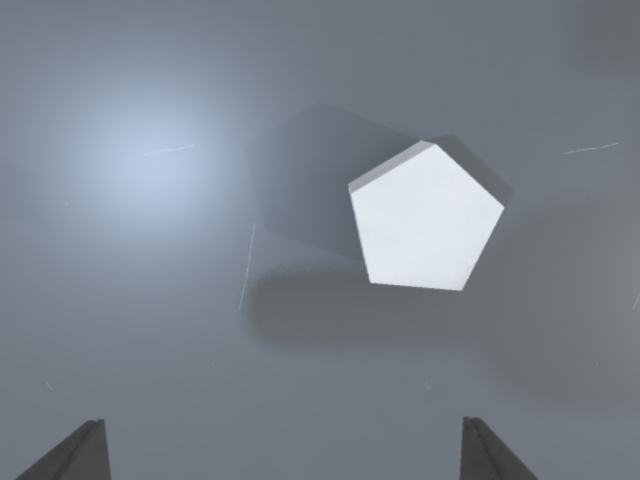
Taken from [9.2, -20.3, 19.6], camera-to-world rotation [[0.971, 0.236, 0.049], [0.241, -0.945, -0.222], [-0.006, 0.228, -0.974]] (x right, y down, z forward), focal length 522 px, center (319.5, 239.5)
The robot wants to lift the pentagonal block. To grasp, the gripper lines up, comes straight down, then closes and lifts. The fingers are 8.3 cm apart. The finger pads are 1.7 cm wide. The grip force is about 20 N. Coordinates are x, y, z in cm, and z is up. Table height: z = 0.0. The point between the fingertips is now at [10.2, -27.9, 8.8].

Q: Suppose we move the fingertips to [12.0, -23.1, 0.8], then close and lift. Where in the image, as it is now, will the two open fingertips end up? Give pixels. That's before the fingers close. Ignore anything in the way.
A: [265, 213] and [492, 210]

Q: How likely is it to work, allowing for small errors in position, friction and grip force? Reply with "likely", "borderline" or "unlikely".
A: likely
